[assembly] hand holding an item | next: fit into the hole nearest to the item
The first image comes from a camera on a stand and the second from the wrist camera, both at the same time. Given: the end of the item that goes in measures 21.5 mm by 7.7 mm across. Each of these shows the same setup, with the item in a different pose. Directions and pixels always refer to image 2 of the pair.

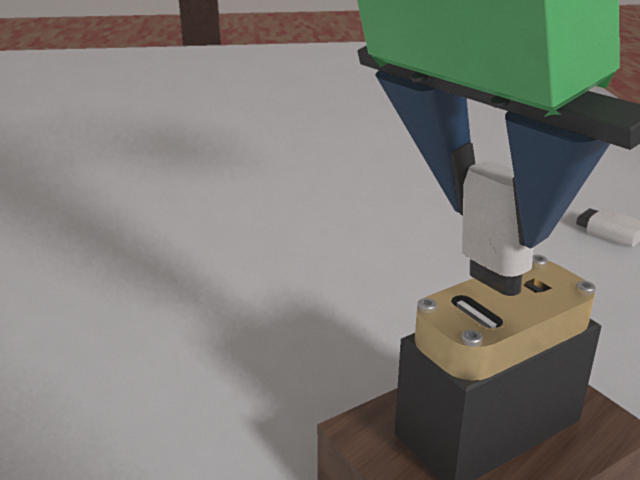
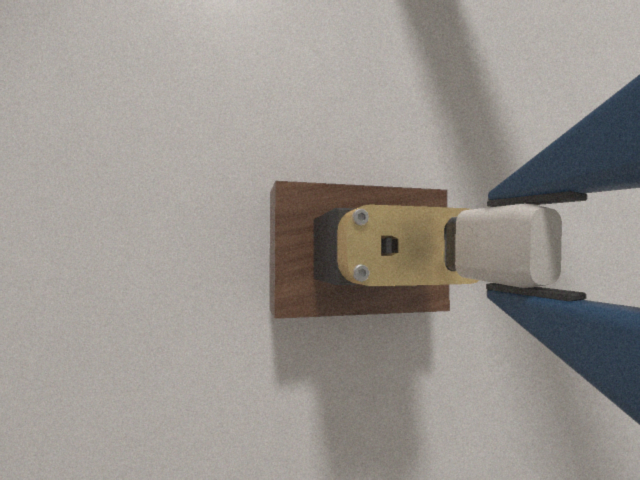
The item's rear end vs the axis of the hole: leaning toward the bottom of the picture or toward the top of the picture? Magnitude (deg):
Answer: down, 4 deg

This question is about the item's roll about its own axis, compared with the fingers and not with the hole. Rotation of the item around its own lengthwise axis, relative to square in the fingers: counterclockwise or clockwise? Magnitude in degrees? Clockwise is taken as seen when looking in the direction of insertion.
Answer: 0 deg

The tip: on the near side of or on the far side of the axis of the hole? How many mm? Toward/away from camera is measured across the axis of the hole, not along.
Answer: near side, 6 mm

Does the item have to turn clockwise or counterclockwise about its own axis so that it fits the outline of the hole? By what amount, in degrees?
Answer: 0 deg
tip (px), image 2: (454, 243)
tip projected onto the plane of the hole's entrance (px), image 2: (439, 244)

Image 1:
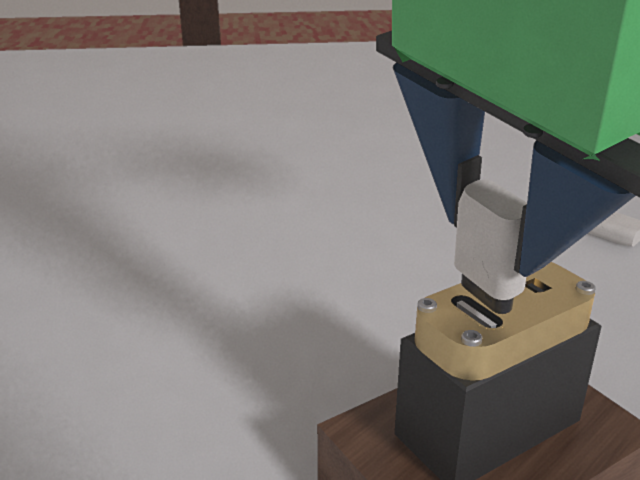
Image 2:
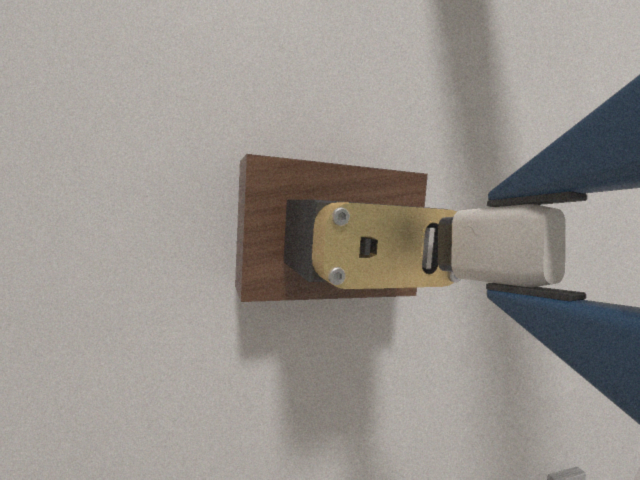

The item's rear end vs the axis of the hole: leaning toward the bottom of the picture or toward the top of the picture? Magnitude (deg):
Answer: up, 8 deg

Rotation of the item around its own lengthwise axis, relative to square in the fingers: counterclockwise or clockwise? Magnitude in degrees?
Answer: 0 deg

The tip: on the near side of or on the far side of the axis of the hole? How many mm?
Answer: near side, 1 mm

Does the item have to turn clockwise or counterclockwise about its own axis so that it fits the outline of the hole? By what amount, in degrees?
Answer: 0 deg
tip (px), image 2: (444, 244)
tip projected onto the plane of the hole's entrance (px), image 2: (431, 241)

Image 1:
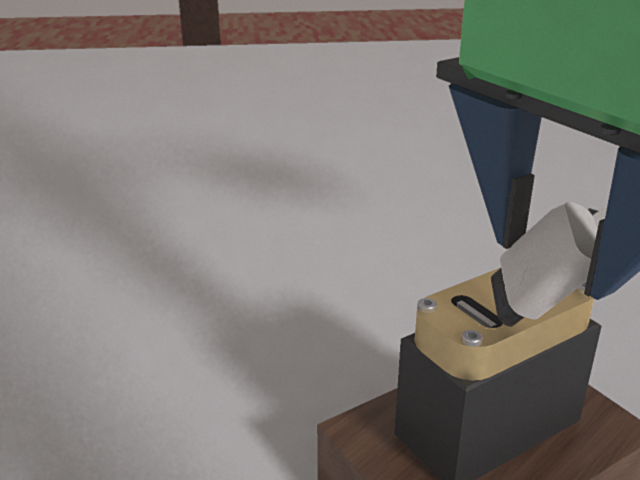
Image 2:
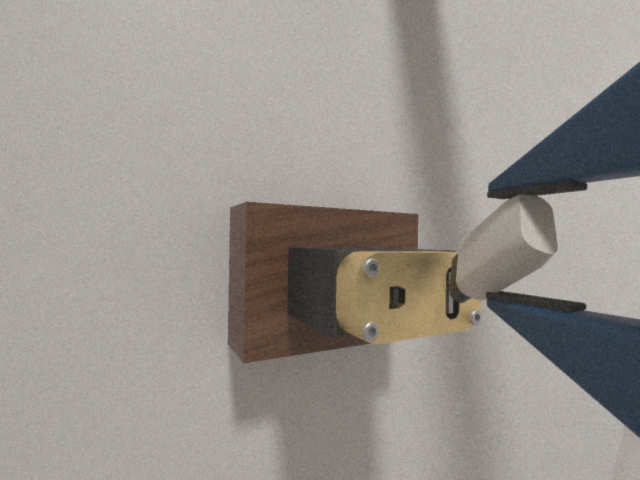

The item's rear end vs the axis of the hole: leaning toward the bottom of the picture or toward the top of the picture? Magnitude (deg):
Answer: up, 28 deg

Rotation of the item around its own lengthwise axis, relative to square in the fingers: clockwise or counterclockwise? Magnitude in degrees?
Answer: clockwise, 25 deg

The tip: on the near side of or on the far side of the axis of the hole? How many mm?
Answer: near side, 6 mm

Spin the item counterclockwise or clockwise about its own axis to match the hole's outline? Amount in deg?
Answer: counterclockwise, 28 deg
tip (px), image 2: (459, 278)
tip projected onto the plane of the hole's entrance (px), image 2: (445, 276)

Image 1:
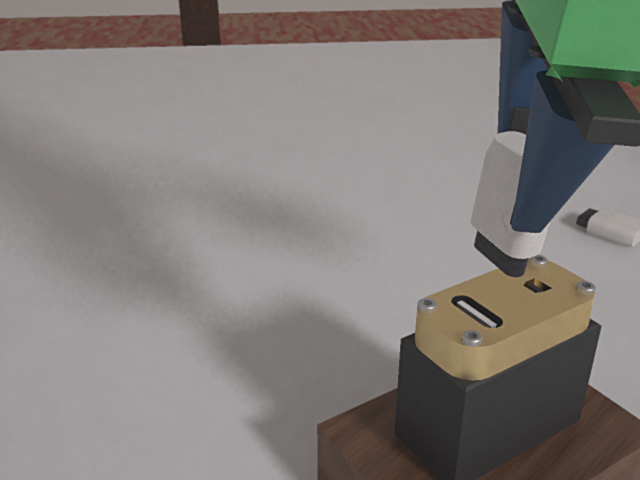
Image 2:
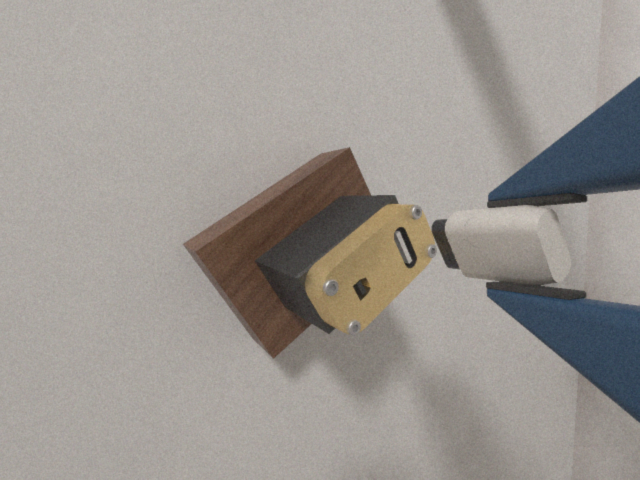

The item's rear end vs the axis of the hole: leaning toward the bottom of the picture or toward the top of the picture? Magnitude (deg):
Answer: up, 5 deg

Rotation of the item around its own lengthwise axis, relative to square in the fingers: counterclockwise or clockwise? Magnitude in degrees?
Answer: counterclockwise, 32 deg

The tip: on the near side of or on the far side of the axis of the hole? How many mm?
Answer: near side, 5 mm

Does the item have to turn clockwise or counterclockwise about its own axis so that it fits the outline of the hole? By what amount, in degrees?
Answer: counterclockwise, 4 deg
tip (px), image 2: (444, 244)
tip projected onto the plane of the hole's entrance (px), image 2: (400, 238)
